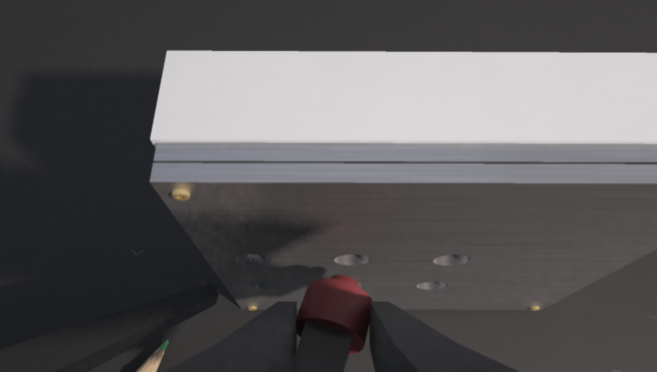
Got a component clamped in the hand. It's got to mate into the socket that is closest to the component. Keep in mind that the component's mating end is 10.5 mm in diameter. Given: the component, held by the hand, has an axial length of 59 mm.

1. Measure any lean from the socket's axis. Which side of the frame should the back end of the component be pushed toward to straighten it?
Right
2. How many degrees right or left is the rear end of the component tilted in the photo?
15° left.
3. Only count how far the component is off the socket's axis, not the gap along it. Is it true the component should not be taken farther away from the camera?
Yes
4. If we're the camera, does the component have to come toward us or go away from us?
toward us
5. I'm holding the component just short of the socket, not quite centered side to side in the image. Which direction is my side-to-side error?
Leftward.
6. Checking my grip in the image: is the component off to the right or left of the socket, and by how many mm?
Left, 2.9 mm
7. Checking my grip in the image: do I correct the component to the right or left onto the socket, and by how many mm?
Right, 2.9 mm
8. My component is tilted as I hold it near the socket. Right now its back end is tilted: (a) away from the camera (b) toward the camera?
b
